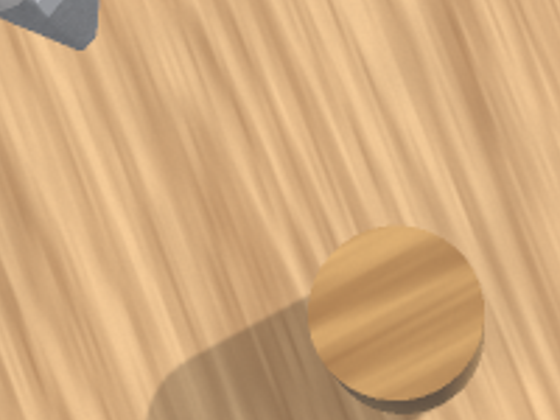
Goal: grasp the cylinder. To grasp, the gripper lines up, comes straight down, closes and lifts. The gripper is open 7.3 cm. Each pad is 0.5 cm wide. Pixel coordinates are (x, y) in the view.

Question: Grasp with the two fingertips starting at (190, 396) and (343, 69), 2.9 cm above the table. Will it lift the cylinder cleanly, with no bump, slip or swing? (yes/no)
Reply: no
